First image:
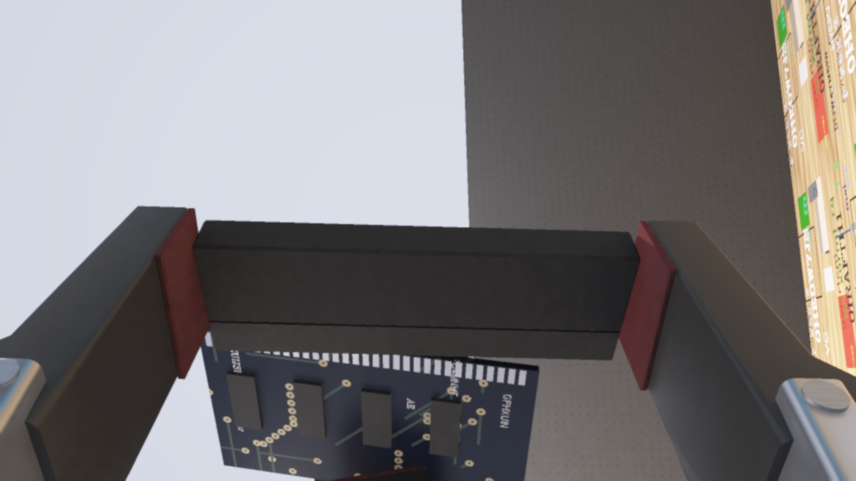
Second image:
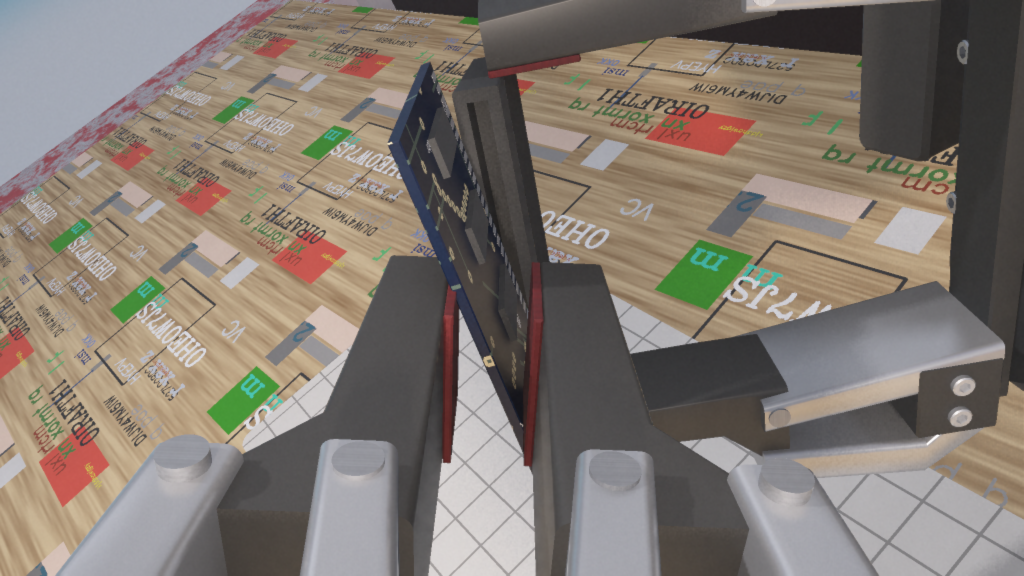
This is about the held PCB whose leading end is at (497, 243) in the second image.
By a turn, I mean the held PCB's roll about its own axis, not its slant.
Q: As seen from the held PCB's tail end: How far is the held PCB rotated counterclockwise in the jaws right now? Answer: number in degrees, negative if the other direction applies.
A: 22
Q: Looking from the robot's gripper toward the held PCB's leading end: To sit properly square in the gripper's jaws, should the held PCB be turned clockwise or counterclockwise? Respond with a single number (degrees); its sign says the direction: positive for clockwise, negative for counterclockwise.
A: 22
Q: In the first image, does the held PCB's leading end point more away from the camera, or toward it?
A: toward
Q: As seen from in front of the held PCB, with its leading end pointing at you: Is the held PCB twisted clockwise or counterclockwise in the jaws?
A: clockwise
